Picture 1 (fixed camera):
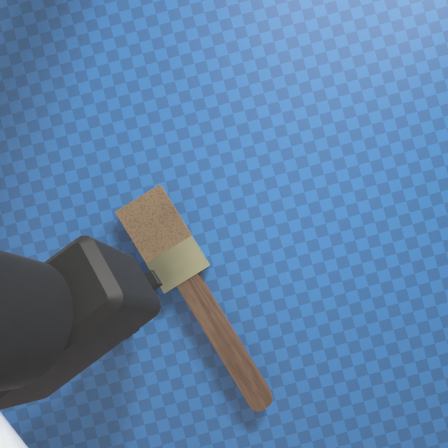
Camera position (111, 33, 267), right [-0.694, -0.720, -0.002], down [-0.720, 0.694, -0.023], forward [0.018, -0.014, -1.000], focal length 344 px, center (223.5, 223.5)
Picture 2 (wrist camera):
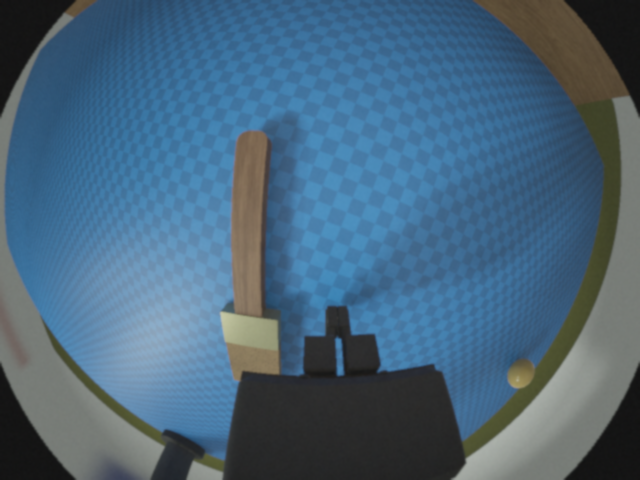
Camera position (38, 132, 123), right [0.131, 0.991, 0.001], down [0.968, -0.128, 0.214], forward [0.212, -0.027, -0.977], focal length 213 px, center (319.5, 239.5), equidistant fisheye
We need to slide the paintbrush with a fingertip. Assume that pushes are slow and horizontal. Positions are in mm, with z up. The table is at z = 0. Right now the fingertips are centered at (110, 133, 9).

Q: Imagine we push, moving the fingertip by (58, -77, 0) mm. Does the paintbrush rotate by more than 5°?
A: Yes.

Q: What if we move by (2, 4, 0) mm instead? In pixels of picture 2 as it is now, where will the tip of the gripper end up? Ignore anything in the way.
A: (343, 314)

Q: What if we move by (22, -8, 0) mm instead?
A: (327, 340)

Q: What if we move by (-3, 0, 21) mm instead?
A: (338, 328)
